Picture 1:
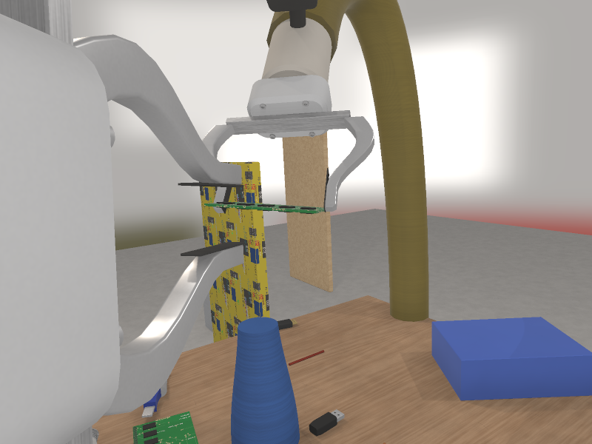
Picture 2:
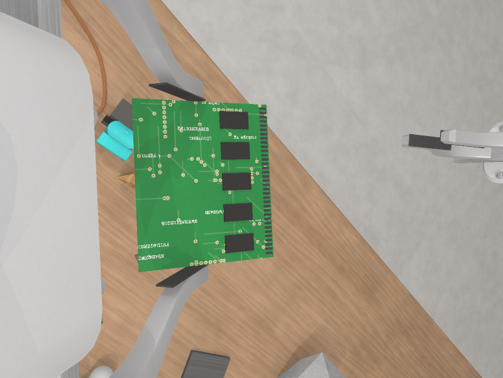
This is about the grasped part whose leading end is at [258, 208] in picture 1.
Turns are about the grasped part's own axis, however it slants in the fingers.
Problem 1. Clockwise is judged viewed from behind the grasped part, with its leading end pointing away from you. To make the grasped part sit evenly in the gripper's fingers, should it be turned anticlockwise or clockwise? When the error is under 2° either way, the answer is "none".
Clockwise
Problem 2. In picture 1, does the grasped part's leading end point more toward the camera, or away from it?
Toward
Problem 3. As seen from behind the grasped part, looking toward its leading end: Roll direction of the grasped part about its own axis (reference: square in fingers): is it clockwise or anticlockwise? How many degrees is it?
4.5° anticlockwise
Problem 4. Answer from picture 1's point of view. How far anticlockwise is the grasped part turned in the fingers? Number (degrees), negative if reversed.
-4.5
